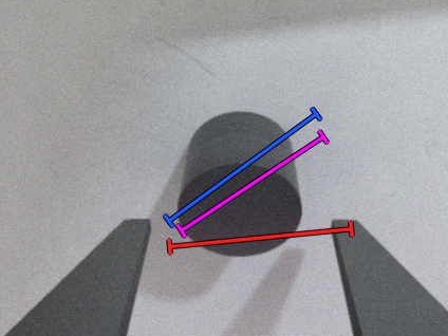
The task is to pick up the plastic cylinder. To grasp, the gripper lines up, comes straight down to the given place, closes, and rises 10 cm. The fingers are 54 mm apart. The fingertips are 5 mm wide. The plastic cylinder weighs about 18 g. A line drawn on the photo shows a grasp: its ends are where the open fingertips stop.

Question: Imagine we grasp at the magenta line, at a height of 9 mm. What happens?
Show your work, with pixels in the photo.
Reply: Open fingertips: (181, 230) and (323, 136)
Way in: clear.
The fingers overlap it by 16 mm from their tips.
Width at the pads: 31 mm
Once gripped, the pads press on it about 5° from head-on.
Weight: about 18 g
Center of mass: (240, 182), 4 mm horizontally from the middle of where it's gripped
The pads can hold that.
Answer: It's held firmly, and lifts cleanly.
